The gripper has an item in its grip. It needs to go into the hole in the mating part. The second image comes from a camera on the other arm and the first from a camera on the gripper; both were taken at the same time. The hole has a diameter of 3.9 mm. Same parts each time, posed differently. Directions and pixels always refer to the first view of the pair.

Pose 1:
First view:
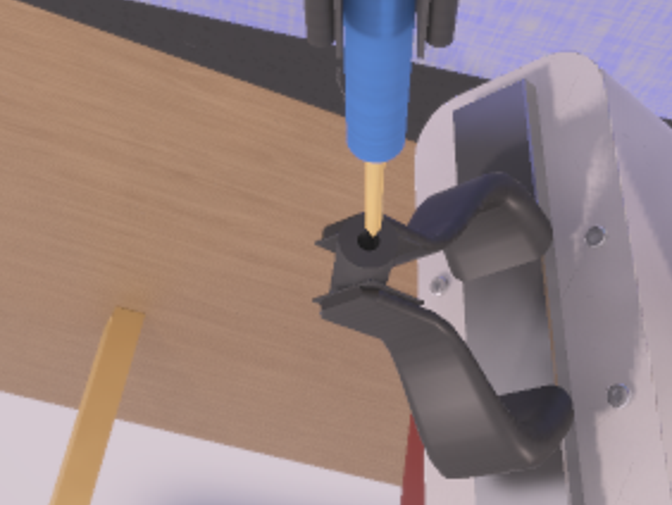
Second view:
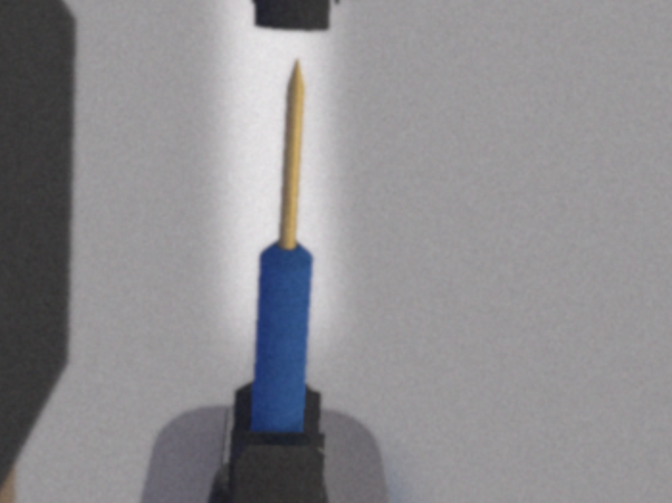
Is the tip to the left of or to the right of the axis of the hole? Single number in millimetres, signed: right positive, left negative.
0.5

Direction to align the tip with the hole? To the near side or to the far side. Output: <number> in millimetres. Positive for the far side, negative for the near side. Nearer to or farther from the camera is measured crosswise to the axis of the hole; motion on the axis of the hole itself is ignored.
0.9
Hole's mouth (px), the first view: (368, 240)
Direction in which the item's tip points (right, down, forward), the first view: [-0.01, 0.52, 0.85]

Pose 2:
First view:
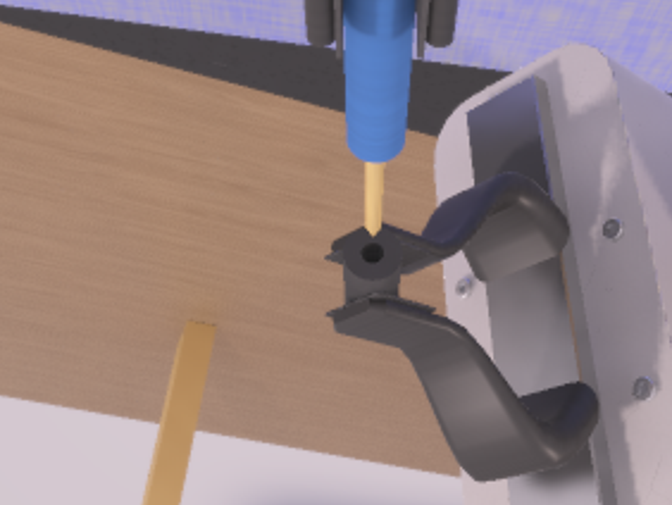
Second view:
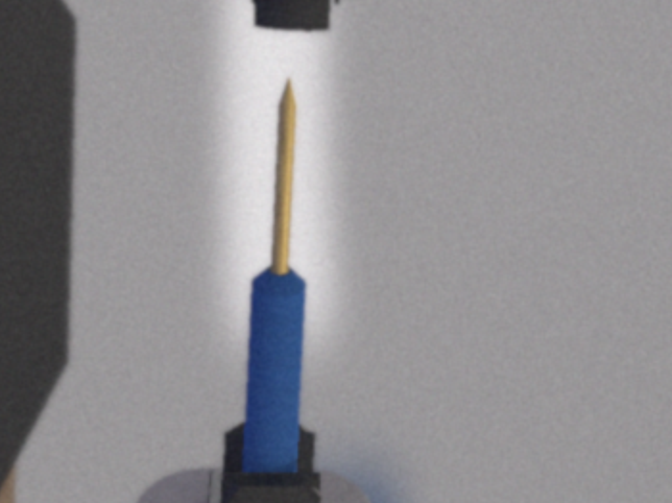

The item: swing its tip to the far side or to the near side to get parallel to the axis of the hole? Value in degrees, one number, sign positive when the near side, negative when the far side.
0

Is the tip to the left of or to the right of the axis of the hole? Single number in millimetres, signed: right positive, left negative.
0.0

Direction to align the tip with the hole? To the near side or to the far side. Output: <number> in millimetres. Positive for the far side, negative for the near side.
0.0
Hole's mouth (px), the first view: (372, 252)
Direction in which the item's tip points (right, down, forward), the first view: [-0.01, 0.52, 0.85]

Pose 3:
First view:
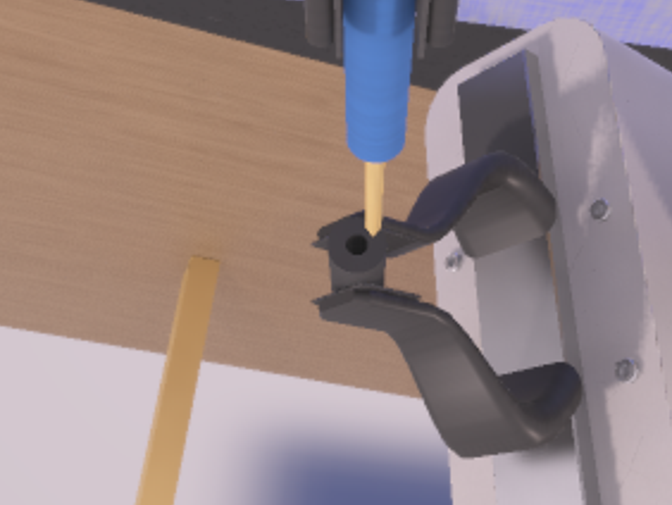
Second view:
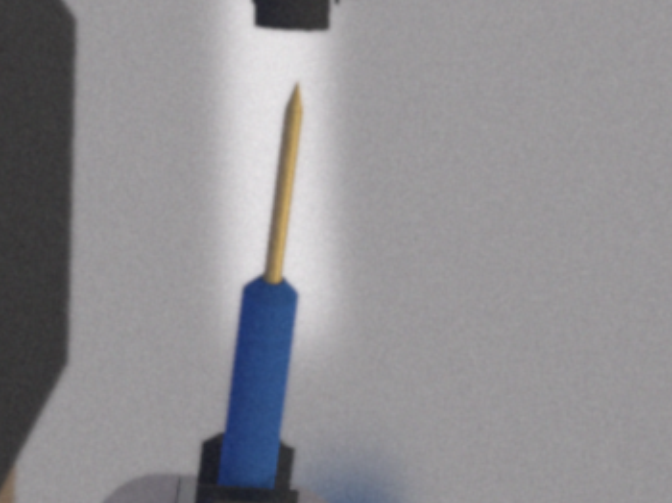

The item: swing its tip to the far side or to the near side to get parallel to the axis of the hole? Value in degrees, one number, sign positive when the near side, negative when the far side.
-4

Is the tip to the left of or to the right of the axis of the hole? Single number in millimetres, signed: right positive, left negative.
2.7

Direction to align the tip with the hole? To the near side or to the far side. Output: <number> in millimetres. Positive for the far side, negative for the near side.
1.0
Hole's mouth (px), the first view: (357, 244)
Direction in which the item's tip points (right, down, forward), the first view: [-0.01, 0.52, 0.85]

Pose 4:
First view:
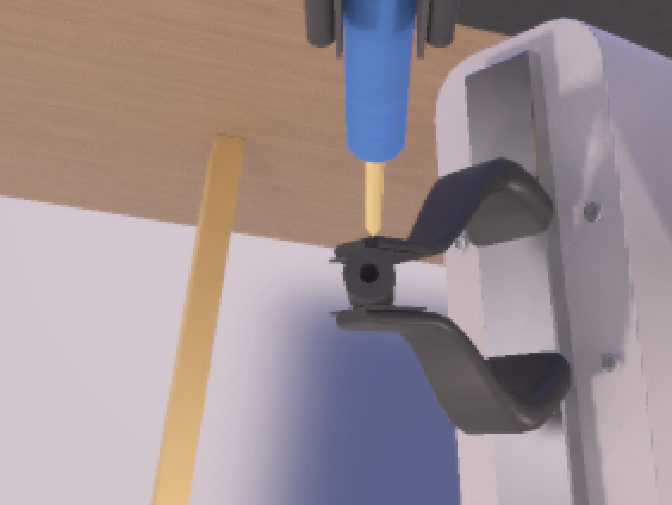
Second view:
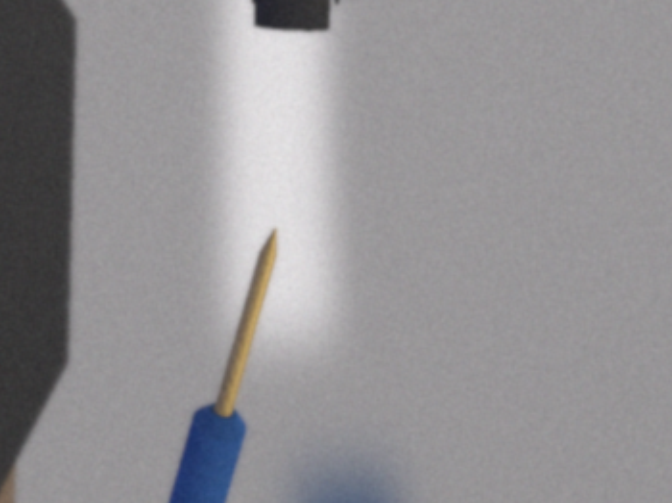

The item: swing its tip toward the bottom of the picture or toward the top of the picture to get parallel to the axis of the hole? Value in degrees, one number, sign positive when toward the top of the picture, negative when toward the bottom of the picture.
13

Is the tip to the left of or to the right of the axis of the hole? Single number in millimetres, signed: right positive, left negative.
1.4

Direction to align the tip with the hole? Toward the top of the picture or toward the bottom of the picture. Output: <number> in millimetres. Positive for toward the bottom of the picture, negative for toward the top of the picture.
0.9
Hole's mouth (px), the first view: (368, 273)
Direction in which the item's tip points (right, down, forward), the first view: [-0.01, 0.52, 0.85]
